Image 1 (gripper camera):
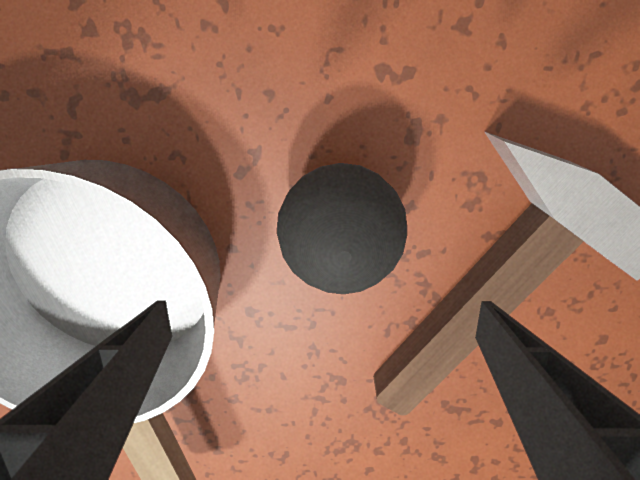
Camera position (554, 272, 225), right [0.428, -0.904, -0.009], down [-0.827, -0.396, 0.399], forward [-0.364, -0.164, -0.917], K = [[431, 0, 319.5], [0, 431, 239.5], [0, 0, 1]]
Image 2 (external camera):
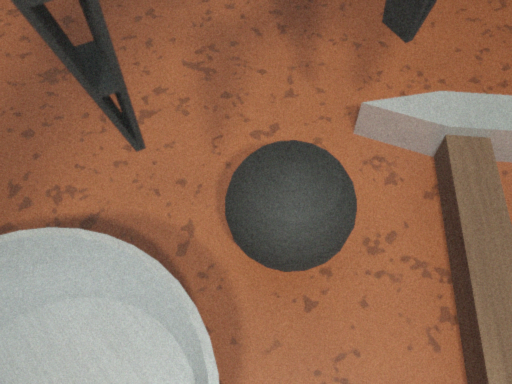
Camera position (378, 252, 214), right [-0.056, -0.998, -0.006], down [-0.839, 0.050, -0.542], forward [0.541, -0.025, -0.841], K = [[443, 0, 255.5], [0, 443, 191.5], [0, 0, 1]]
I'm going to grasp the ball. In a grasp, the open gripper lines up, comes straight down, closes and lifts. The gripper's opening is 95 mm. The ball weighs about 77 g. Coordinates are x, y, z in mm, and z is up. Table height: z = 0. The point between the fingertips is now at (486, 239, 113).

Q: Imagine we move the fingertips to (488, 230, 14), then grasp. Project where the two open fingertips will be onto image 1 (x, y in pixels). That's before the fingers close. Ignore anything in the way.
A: (250, 215) and (432, 215)

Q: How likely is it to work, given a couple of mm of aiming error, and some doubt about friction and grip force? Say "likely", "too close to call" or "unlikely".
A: likely

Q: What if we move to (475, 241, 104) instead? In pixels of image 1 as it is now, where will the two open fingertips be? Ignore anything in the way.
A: (164, 326) and (446, 327)

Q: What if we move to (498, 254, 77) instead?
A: (174, 225) and (430, 225)

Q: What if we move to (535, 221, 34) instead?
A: (300, 149) and (515, 149)

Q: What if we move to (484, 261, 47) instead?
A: (170, 219) and (384, 219)
